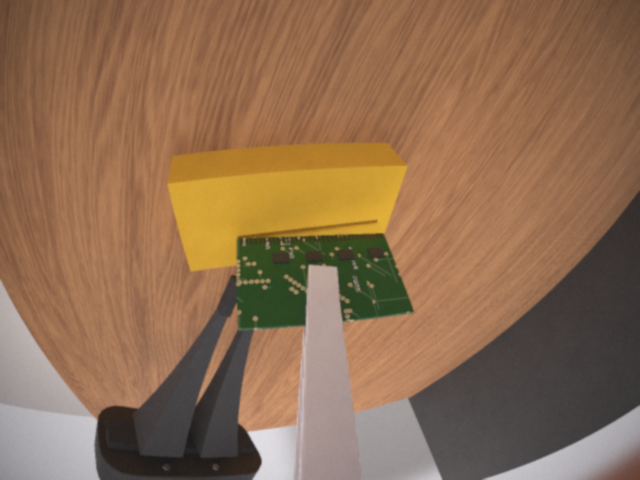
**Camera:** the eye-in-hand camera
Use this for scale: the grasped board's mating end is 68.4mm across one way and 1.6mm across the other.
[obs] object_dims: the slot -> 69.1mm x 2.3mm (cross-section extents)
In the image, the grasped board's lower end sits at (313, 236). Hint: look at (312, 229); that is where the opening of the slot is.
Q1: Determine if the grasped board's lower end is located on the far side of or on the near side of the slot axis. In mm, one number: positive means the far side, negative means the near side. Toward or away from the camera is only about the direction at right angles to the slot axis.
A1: -2

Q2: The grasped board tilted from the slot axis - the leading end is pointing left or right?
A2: Right

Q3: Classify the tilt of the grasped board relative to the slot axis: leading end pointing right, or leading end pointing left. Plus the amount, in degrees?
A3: Right, 7°

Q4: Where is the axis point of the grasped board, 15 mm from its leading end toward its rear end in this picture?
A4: (318, 262)

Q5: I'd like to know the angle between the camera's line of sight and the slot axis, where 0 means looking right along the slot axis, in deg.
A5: 47°

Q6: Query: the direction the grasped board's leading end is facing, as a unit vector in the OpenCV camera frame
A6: [-0.17, -0.74, 0.65]

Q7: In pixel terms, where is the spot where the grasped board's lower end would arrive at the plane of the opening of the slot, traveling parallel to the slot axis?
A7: (309, 228)

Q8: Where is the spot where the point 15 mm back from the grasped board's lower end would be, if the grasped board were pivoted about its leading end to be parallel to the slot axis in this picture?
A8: (322, 261)
